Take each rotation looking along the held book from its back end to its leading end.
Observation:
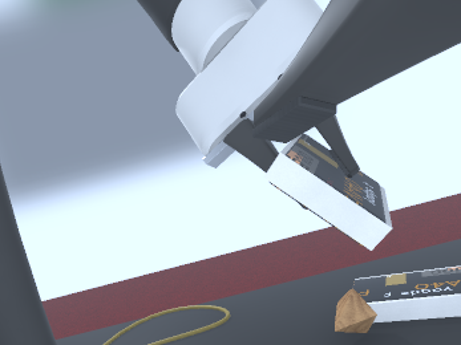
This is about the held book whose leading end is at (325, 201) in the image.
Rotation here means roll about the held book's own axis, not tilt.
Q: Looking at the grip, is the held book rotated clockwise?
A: Yes
